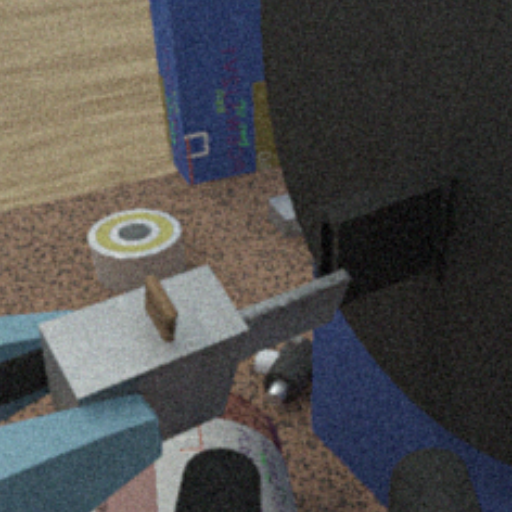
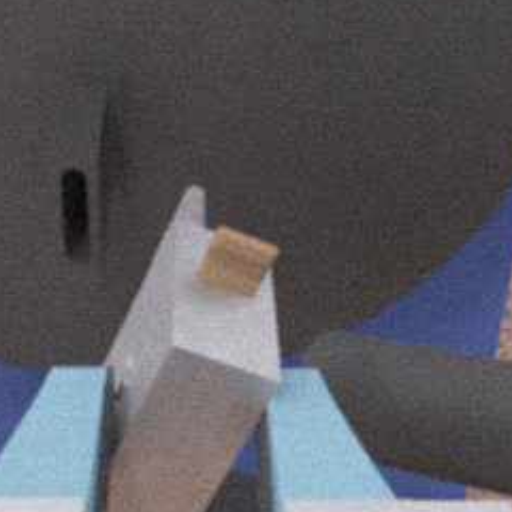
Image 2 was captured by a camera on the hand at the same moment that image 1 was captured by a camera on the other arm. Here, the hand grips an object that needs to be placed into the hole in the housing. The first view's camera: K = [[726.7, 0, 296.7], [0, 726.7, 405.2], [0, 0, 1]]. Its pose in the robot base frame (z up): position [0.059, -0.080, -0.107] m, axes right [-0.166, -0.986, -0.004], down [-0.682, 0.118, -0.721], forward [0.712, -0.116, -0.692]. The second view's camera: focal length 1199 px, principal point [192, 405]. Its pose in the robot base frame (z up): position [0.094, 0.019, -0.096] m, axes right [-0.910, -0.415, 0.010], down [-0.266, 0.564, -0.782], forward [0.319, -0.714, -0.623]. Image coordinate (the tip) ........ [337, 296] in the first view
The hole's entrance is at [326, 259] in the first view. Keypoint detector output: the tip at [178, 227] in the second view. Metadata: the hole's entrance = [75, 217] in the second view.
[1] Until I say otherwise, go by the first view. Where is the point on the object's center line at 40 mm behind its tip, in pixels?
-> [96, 395]
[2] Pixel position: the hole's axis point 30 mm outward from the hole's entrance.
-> [172, 318]
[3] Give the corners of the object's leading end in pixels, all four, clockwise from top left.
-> [344, 268], [351, 278], [330, 322], [324, 313]
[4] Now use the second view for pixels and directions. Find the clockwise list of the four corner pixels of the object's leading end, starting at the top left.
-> [189, 185], [205, 191], [167, 267], [152, 262]
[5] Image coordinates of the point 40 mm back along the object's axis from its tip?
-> [174, 429]
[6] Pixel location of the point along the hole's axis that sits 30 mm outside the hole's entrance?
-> [55, 349]
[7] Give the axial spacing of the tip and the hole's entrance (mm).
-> 7.9 mm
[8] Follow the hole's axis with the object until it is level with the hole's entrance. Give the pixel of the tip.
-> [178, 196]
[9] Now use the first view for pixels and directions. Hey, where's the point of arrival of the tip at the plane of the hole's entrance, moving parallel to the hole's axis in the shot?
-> [376, 280]
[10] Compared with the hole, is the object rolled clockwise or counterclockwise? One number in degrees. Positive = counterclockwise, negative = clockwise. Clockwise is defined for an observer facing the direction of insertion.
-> -23
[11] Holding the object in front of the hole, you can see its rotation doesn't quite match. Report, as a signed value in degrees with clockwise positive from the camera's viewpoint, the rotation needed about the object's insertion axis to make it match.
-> -23 degrees
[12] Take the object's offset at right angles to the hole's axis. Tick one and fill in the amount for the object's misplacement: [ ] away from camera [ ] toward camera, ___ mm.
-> Toward camera, 12.6 mm
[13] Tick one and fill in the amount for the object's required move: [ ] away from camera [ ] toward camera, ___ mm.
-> Away from camera, 12.6 mm
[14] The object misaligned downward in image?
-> Yes
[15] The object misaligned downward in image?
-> Yes
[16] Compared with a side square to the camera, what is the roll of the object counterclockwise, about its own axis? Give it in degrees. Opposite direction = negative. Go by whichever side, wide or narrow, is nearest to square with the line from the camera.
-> 25
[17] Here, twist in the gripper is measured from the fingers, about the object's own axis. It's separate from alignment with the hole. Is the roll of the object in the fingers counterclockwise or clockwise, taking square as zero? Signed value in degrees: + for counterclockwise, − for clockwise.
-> -23
